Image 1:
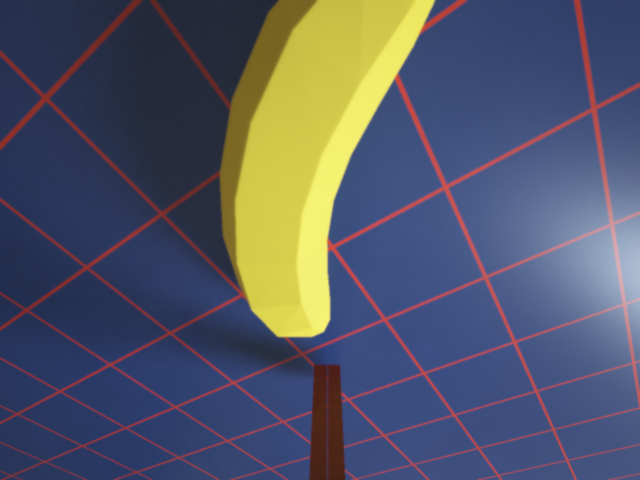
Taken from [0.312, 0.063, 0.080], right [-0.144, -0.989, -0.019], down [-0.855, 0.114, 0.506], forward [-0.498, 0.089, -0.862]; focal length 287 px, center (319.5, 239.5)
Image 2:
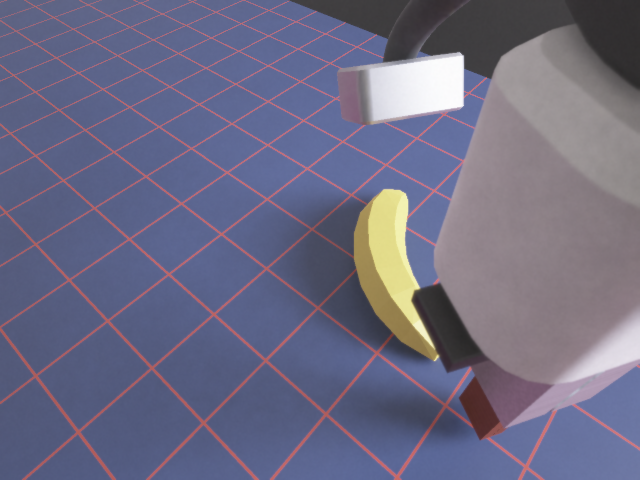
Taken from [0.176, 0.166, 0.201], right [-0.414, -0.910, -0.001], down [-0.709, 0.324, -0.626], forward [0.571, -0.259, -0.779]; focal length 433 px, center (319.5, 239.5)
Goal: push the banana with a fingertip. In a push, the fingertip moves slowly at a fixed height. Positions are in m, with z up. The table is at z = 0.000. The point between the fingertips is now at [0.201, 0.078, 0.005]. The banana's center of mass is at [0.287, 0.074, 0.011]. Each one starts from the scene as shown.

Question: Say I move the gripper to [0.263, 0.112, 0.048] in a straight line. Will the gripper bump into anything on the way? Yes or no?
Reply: No

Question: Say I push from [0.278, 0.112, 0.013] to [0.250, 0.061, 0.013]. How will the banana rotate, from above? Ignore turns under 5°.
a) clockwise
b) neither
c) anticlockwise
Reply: c
